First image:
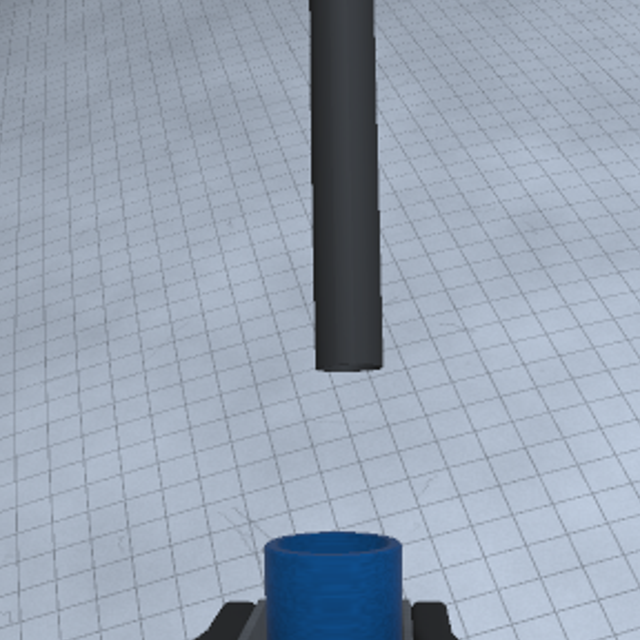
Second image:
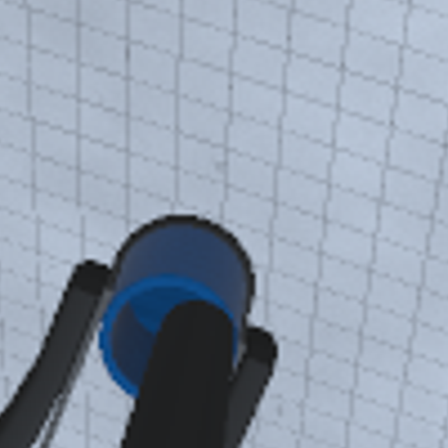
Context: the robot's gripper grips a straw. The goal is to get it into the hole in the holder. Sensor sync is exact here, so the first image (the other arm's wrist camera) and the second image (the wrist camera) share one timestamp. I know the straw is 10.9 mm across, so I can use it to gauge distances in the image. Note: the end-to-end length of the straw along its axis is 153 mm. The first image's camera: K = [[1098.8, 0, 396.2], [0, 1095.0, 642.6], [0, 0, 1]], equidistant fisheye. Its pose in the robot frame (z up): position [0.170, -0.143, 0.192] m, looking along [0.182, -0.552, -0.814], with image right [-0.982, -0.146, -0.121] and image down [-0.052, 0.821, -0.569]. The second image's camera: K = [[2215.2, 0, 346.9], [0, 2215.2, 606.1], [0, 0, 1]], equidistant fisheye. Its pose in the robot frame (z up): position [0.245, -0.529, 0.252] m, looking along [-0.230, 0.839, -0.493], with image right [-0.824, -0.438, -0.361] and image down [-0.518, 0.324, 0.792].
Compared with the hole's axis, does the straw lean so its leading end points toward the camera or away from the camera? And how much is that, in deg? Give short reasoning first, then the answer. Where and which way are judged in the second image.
If it were straight, the straw would be seen about 17° from end-on
It's seen about 9° from end-on
Its back end leans 17 - 9 = 8° toward the camera, so its leading end points away from the camera
So: away, 8°

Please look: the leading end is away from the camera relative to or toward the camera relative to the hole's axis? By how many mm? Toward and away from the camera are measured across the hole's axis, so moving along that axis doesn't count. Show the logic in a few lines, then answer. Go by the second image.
The second image: leading end at [196, 337], hole at [168, 341]
The first image: leading end at [349, 368], hole at [333, 542]
Let g be the gap along the axis, d the offset away from the second image's camera, and s the offset to the right in the second image
s ≈ 4.0 mm
In the second image it looks -1.5 mm out along the axis: 0.3 g + 0.96 d - 0.02 s = -1.5
In the first image it looks 28.1 mm out along the axis: 0.98 g - 0.18 d + 0.02 s = 28.1
Solving: g = 26.8 mm, d = -9.8 mm
So: toward, 9.8 mm
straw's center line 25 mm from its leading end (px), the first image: [345, 218]
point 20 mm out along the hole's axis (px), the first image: [331, 413]
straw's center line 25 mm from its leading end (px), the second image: [190, 367]
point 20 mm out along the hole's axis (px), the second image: [158, 381]
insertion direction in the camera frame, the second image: [0.00, -0.40, 0.92]
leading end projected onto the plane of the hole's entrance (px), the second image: [207, 287]
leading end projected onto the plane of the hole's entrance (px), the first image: [350, 531]

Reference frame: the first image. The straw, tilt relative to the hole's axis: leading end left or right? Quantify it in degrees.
right, 1°

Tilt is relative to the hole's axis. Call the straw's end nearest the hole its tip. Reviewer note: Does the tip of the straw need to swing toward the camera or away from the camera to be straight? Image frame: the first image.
The tip needs to swing 8° away from the camera.

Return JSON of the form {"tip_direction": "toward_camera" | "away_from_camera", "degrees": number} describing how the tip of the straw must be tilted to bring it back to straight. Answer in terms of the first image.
{"tip_direction": "away_from_camera", "degrees": 8}
